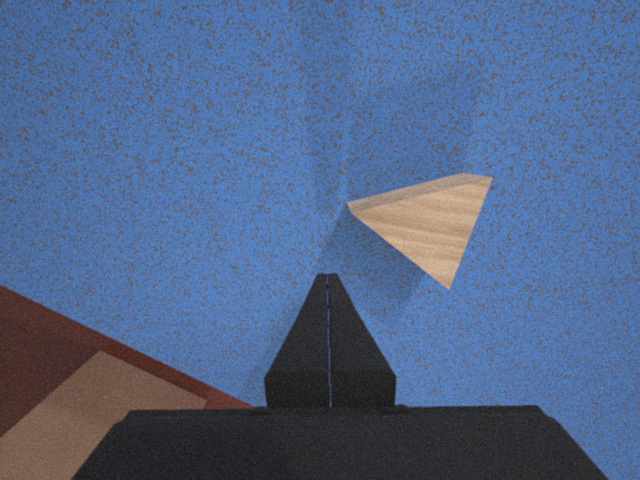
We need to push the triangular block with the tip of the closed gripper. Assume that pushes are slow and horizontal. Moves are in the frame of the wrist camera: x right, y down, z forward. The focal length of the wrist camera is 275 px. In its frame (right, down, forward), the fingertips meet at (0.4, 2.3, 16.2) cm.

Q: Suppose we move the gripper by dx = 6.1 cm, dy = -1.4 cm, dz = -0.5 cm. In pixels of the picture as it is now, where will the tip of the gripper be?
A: (434, 256)

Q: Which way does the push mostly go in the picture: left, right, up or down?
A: right

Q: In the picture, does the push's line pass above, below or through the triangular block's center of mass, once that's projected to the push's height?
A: Below it

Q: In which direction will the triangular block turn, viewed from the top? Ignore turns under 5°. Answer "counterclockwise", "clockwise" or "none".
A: counterclockwise

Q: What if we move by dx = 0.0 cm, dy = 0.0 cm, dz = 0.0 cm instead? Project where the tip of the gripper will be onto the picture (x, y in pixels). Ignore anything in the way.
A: (327, 278)
